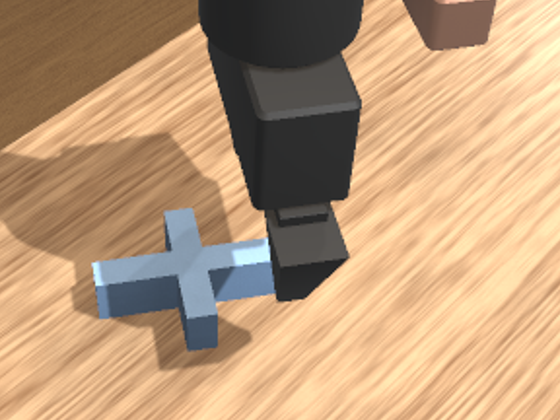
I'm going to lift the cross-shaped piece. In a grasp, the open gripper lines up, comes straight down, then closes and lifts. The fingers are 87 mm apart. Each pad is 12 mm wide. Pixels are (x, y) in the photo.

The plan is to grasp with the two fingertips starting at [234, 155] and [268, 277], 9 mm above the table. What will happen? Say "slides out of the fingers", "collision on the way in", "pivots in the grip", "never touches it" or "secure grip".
collision on the way in
